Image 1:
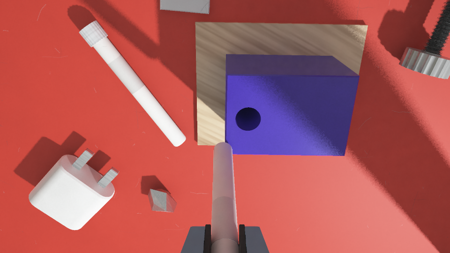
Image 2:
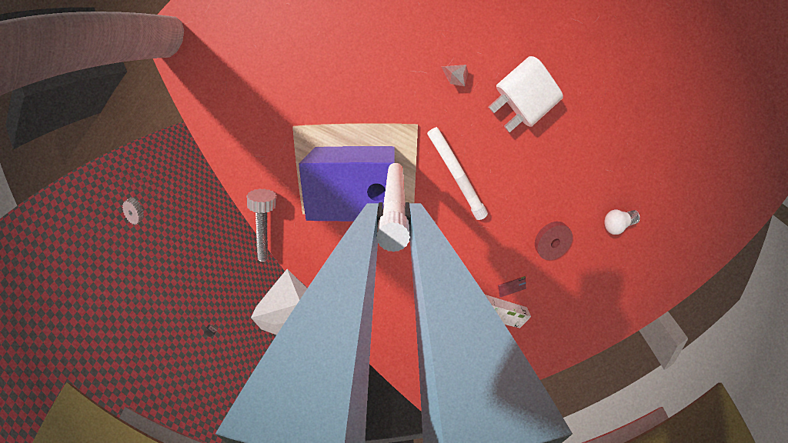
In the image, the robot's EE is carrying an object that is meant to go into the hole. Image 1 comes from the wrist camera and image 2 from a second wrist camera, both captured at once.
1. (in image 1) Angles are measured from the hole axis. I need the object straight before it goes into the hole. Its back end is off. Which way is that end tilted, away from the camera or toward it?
Away from the camera.

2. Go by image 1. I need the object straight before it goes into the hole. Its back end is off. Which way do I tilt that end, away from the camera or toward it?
Toward the camera.

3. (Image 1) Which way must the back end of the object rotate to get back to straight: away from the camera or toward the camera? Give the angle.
Toward the camera, 3°

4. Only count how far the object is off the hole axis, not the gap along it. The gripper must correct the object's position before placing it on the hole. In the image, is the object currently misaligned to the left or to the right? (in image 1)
To the left

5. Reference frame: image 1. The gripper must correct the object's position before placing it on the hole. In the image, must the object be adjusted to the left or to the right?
To the right

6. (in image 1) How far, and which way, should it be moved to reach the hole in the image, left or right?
14.9 mm right

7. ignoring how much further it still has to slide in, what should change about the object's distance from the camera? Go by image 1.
make it closer

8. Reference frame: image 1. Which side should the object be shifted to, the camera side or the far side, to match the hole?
The camera side, 16.6 mm.
